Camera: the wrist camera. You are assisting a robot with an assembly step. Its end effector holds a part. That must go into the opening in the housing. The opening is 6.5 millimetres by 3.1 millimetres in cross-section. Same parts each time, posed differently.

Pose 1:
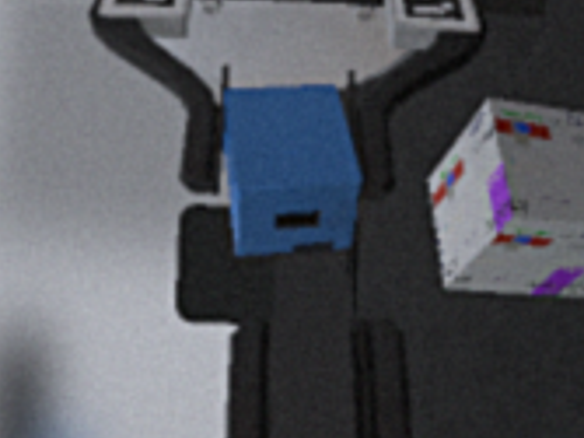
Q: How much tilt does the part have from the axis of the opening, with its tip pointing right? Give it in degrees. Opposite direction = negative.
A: 7
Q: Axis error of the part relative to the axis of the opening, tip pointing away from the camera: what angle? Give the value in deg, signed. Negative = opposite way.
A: 8
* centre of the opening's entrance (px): [297, 220]
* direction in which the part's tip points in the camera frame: [0.00, -0.63, 0.78]
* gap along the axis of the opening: 0.6 cm

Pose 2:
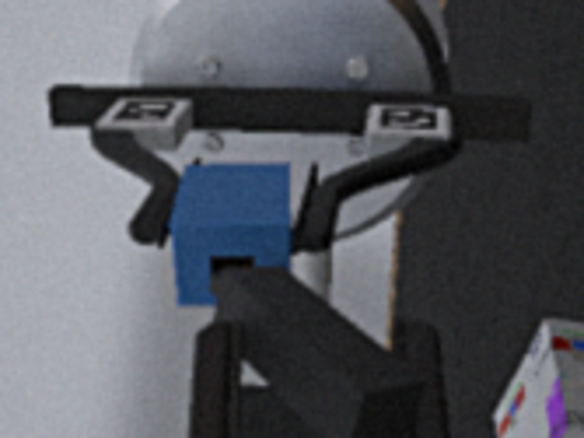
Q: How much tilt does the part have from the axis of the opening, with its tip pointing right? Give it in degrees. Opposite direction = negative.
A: -32
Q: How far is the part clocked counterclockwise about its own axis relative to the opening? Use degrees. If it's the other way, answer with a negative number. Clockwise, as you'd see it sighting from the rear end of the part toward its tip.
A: -14
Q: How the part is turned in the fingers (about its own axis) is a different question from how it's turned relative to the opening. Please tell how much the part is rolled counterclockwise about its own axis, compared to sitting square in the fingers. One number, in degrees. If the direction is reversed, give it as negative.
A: -15
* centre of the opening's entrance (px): [232, 266]
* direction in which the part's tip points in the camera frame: [-0.54, -0.37, 0.76]
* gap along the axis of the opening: 0.6 cm

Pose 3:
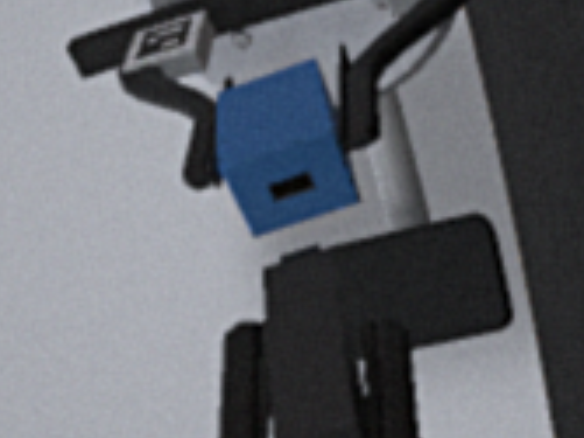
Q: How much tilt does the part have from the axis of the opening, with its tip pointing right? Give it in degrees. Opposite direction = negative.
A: 1
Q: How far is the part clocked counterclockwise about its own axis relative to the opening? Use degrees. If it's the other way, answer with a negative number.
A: -1
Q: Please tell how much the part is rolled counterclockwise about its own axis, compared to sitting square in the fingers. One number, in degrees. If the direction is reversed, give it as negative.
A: 18
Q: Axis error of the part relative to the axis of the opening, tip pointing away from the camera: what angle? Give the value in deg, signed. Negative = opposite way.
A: 2
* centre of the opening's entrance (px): [291, 186]
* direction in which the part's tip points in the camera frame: [-0.07, -0.57, 0.82]
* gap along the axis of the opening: 1.1 cm

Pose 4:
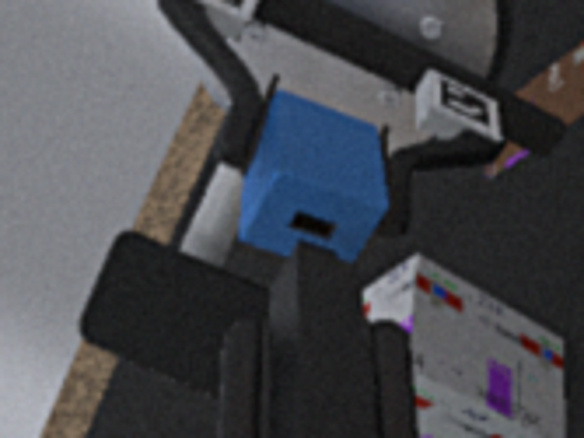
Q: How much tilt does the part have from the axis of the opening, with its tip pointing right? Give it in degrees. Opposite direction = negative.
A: 0
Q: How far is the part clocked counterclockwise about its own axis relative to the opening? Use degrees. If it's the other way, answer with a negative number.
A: 0
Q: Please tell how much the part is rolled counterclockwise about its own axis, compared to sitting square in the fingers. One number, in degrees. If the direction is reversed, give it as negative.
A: -25
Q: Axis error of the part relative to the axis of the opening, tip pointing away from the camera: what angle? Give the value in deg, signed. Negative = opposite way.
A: 0
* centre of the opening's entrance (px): [313, 225]
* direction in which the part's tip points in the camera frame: [-0.01, -0.62, 0.79]
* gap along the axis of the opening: 0.6 cm

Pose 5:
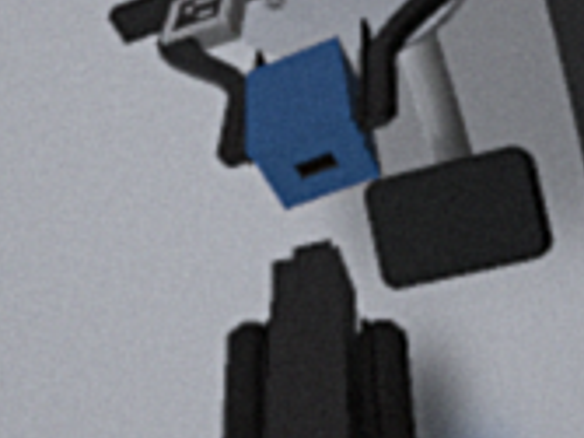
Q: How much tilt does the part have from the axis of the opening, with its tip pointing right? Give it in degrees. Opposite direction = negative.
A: 3
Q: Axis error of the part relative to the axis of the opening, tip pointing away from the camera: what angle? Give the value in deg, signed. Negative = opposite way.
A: 5
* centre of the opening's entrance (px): [316, 165]
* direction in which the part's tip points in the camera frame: [0.00, -0.63, 0.78]
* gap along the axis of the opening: 2.2 cm

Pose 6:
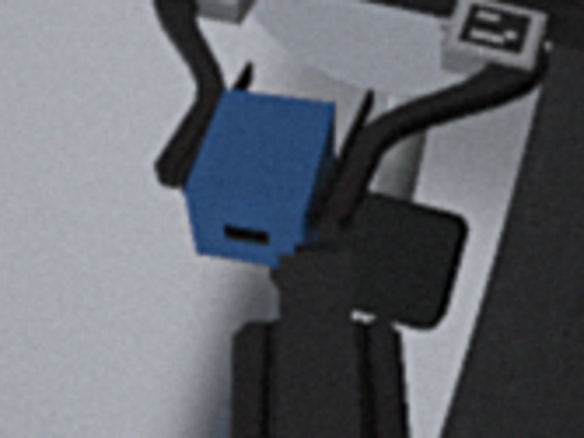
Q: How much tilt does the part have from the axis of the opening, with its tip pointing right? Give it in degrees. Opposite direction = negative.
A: -10
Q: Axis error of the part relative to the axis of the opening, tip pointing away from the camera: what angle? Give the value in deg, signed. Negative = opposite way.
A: 14
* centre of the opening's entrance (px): [246, 235]
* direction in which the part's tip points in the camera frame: [0.00, -0.63, 0.78]
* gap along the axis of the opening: 0.1 cm

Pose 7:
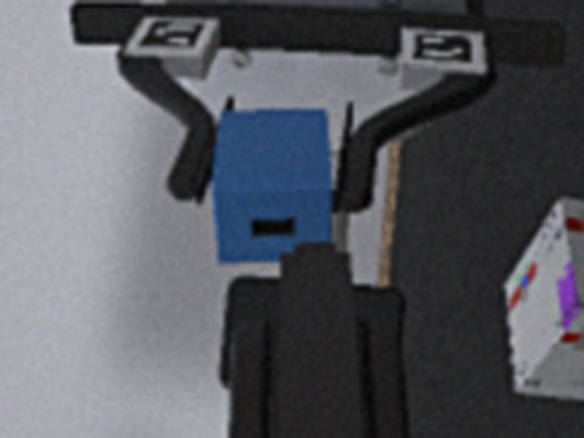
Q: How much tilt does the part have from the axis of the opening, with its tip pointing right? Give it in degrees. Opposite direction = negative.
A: 0
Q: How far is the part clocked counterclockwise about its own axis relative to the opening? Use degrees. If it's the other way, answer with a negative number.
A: 0
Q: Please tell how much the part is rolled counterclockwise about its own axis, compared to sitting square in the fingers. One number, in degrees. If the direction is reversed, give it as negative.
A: 0
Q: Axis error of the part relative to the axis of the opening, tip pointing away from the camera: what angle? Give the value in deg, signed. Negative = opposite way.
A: -2
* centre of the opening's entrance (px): [273, 227]
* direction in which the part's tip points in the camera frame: [0.00, -0.63, 0.78]
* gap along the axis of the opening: 0.7 cm

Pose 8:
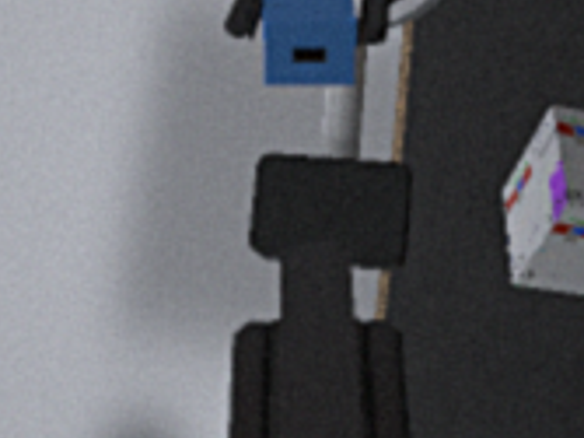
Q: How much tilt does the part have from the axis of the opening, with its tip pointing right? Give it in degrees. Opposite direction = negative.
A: 0
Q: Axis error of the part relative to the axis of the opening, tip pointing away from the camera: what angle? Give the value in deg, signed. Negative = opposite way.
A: 0
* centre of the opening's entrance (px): [309, 54]
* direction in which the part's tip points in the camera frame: [0.00, -0.63, 0.78]
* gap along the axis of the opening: 5.9 cm
